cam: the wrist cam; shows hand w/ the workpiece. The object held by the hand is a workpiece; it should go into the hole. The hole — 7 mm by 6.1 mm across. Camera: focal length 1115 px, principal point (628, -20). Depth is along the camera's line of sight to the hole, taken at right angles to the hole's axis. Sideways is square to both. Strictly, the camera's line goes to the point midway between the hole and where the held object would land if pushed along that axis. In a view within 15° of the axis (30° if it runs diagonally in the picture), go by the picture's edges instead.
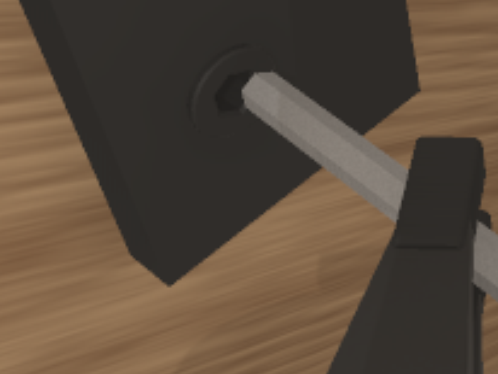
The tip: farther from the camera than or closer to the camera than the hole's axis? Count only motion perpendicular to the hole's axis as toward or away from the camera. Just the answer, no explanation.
Farther
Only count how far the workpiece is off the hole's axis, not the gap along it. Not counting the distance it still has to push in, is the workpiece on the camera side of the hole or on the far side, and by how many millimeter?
On the far side, 1 mm.
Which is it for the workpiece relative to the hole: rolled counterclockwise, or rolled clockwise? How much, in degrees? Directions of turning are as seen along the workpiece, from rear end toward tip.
0.0 degrees
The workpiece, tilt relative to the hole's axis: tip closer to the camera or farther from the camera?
Farther
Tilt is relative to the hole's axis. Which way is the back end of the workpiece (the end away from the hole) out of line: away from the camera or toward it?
Toward it
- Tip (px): (258, 88)
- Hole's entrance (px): (237, 93)
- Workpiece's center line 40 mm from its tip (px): (442, 226)
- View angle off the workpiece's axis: 45.4 degrees
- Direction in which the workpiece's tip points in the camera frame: [-0.76, -0.38, 0.53]
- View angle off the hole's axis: 48.2 degrees
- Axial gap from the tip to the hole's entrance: 1 mm
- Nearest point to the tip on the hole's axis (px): (243, 98)
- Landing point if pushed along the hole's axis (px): (251, 84)
